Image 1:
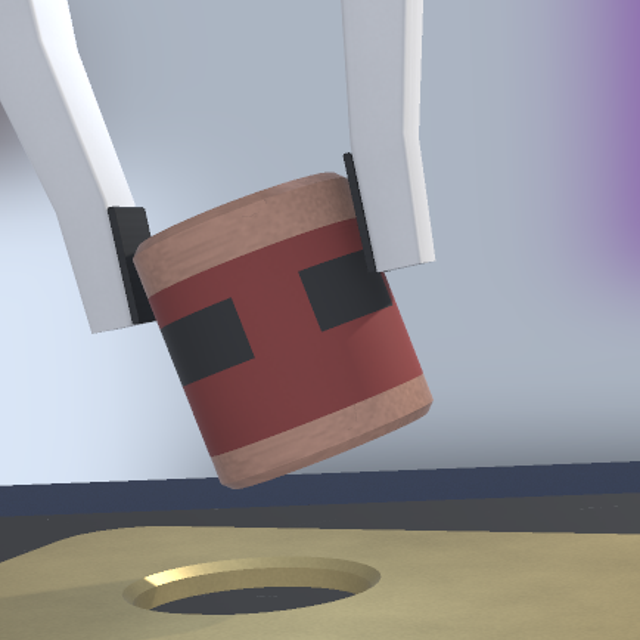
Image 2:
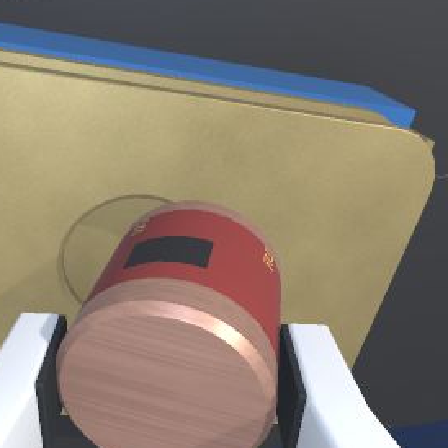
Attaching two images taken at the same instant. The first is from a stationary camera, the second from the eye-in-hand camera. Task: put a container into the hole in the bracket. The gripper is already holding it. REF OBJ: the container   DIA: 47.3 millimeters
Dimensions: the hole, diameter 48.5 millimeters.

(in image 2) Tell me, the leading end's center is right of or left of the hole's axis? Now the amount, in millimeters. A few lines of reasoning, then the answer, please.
Leading end at (197, 274), hole at (136, 268)
Gap along the axis ≈ 25.4 mm
Pushed straight in, it lands at (182, 235)
Its miss has a component of 53.1 px right
Scale that way ≈ 3.04 px/mm
Offset = 53.1 / 3.04 = 17.5 mm
Final answer: right, 17.5 mm
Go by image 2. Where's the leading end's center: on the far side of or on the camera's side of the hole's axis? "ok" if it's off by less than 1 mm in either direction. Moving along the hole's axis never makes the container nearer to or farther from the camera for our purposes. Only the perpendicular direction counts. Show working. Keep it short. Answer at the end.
Image 2: leading end at (197, 274), hole at (136, 268)
Image 1: leading end at (331, 450), hole at (252, 583)
Let g be the gap along the axis, d the offset away from image 2's camera, and s the offset to the right in image 2
s ≈ 17.5 mm
In image 2 it looks 5.0 mm out along the axis: 0.5 g + 0.86 d - 0.08 s = 5.0
In image 1 it looks 26.3 mm out along the axis: 0.98 g - 0.21 d - 0.01 s = 26.3
Solving: g = 25.4 mm, d = -7.3 mm
Final answer: camera's side
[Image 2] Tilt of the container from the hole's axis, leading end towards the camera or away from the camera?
away
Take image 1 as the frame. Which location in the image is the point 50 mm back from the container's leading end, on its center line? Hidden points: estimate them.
(243, 225)
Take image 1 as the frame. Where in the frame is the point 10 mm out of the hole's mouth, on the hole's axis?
(250, 535)
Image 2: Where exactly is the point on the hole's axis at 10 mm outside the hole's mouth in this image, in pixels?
(139, 283)
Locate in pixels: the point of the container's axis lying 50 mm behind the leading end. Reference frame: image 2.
(162, 391)
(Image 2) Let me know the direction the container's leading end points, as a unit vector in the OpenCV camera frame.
[0.20, -0.51, 0.83]
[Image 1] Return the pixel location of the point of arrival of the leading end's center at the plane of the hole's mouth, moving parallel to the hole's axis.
(337, 570)
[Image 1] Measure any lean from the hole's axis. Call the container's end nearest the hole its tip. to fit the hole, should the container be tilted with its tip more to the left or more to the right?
left
